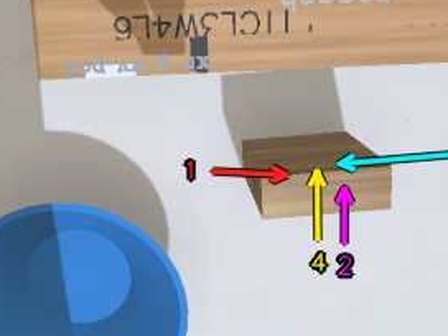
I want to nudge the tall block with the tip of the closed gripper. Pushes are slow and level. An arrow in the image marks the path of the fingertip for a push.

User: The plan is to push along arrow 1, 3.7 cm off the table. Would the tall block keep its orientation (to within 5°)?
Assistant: Yes.
